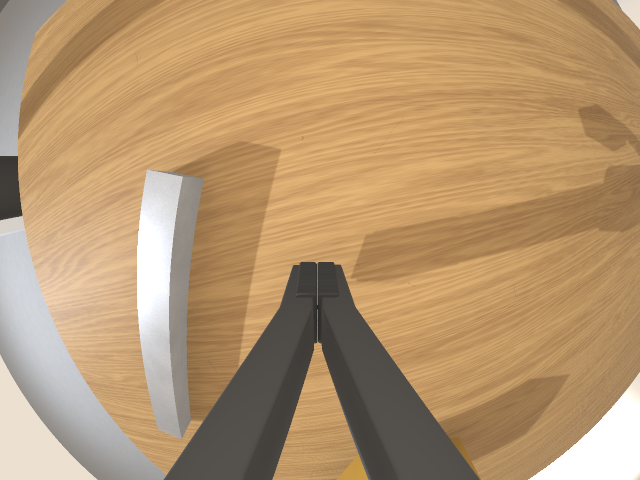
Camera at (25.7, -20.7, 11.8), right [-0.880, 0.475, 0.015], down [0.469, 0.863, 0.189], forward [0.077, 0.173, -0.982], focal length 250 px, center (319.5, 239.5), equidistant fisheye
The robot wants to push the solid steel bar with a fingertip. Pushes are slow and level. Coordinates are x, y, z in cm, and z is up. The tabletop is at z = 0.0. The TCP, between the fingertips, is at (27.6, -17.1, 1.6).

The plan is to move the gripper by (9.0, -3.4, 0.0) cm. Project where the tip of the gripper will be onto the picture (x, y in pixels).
(141, 300)

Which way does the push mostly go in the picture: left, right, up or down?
left

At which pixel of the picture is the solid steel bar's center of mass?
(164, 338)

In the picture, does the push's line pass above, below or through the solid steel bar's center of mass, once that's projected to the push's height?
Above it

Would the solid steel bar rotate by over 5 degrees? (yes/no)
yes

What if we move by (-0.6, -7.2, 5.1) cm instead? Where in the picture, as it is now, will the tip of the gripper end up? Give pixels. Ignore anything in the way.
(191, 81)

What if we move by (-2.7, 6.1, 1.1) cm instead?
(424, 365)

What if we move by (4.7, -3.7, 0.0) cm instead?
(189, 261)

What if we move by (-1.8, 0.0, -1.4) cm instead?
(349, 258)

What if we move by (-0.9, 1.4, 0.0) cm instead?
(350, 302)
